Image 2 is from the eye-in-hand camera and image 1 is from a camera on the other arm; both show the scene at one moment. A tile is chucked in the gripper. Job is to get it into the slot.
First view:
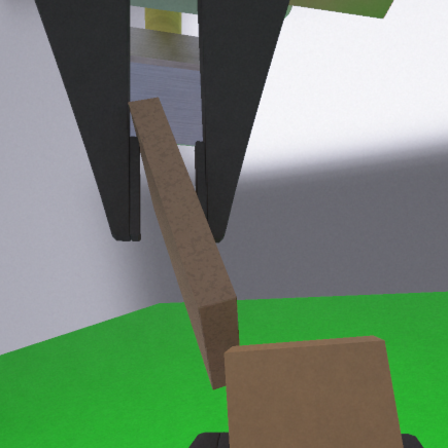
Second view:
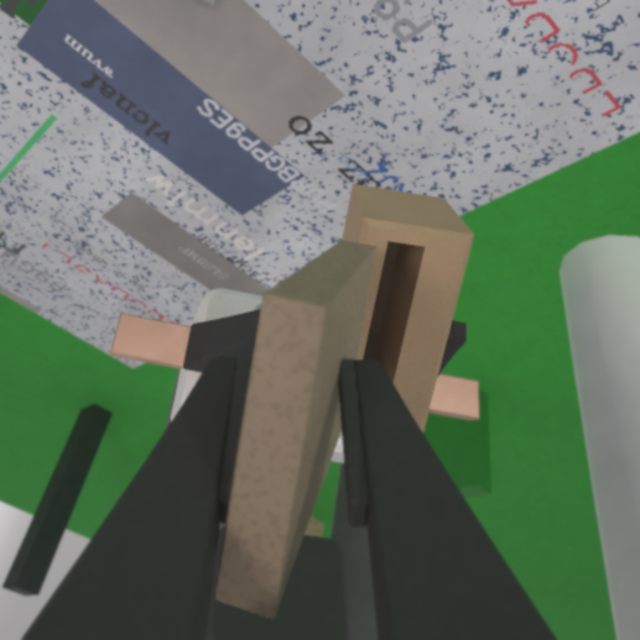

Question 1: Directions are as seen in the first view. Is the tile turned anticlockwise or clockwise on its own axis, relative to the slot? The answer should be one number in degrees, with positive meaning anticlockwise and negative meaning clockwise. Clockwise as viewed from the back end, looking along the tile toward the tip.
1
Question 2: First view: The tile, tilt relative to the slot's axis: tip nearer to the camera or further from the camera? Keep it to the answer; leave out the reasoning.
Nearer
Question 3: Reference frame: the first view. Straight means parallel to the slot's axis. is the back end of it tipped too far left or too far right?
left
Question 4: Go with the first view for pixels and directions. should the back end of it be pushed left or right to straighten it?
right
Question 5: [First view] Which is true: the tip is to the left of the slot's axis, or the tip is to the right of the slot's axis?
Left
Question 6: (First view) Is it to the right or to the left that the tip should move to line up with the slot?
Right
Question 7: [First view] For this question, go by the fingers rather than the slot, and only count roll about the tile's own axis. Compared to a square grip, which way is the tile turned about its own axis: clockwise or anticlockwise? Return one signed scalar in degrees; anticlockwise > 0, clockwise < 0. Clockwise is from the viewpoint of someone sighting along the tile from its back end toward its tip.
-9
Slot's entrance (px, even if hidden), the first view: [278, 383]
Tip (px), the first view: [223, 350]
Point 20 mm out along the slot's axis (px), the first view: [269, 286]
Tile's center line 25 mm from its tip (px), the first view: [189, 254]
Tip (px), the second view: [344, 327]
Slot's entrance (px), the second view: [389, 320]
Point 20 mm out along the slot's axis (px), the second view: [405, 374]
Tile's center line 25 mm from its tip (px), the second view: [322, 366]
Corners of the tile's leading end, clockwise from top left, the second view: [342, 239], [376, 246], [347, 415], [314, 406]
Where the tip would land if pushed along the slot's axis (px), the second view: [342, 309]
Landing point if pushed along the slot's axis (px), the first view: [225, 388]
